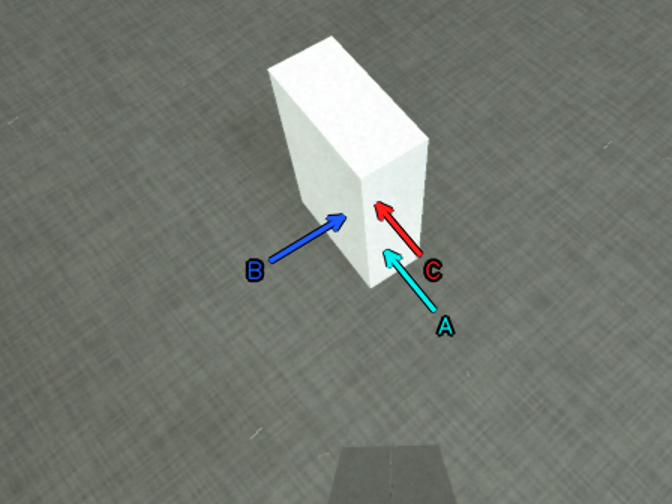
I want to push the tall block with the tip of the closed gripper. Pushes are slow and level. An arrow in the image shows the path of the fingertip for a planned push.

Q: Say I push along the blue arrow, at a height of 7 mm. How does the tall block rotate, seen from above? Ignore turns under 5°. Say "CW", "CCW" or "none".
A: CW
